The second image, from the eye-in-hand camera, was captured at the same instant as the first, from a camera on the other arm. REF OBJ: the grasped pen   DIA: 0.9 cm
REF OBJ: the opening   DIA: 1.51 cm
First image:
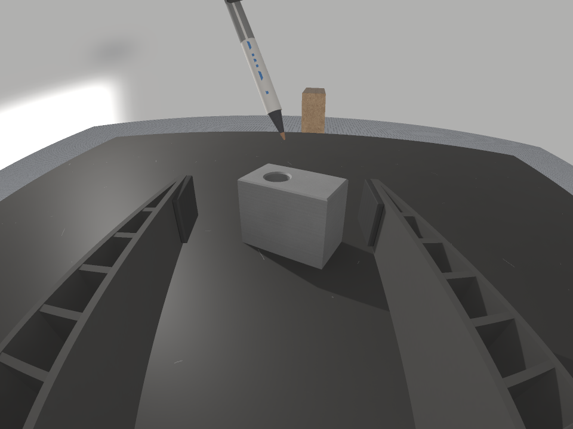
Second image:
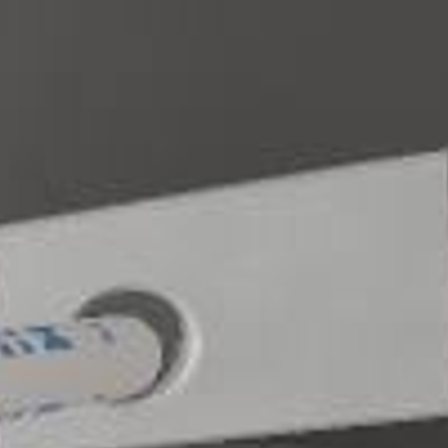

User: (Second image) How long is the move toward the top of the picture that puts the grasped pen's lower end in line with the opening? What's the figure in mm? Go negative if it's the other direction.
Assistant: -2
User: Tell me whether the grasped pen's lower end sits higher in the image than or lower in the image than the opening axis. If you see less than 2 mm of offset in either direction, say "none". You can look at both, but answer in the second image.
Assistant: higher
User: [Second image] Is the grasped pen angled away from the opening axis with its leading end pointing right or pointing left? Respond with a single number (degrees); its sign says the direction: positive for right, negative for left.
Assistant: +26.9
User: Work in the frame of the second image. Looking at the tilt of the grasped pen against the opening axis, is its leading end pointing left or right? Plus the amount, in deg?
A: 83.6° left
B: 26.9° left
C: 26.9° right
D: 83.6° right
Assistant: C
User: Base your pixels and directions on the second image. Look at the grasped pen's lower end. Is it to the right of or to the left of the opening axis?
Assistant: right
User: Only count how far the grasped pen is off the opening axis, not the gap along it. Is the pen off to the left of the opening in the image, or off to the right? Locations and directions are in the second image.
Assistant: It's off to the right.
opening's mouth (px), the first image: [277, 176]
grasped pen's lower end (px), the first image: [284, 139]
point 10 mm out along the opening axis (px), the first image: [277, 160]
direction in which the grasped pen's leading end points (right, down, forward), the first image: [0.33, 0.93, 0.17]
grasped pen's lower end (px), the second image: [180, 346]
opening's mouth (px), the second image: [130, 347]
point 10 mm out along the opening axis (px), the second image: [136, 354]
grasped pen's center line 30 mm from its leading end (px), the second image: [65, 364]
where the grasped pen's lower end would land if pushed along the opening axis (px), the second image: [161, 329]
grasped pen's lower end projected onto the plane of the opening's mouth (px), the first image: [284, 176]
